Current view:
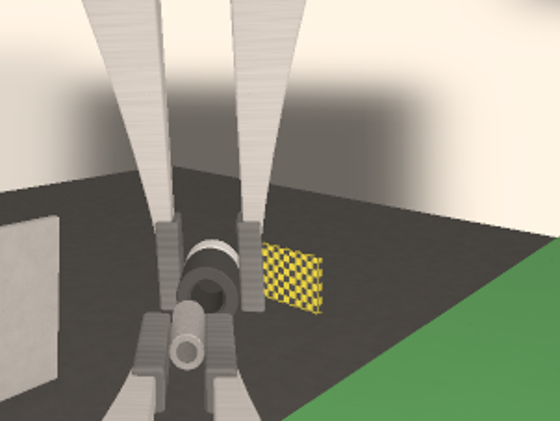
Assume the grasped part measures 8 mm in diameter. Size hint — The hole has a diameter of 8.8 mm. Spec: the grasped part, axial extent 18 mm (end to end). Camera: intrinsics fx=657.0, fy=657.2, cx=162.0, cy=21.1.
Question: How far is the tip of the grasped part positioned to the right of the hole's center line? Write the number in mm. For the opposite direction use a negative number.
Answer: -4
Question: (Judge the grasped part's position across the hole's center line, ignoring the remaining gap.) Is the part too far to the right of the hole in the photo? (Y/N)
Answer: N
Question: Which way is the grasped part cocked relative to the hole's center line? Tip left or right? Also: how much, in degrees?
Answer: 5° left
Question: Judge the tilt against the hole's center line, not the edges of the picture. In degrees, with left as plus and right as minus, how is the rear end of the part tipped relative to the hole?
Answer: -5°
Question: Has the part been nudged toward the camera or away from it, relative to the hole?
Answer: Away from it
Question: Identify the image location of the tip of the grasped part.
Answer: [188, 316]
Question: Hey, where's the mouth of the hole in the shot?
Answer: [206, 298]
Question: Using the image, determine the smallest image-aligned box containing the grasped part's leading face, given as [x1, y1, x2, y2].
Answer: [172, 300, 204, 332]
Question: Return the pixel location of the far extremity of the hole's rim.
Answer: [203, 314]
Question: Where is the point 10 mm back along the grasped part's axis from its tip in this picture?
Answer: [187, 335]
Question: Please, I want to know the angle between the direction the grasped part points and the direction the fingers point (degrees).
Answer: 0
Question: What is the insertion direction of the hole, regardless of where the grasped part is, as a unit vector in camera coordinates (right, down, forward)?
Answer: [0.15, -0.01, 0.99]
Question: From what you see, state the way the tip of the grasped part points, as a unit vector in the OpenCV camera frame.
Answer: [0.06, 0.00, 1.00]
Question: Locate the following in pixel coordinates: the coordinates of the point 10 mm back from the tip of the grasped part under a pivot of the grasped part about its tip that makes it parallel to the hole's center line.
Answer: [183, 335]
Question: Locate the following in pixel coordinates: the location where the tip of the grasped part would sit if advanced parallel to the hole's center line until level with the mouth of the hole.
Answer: [193, 299]
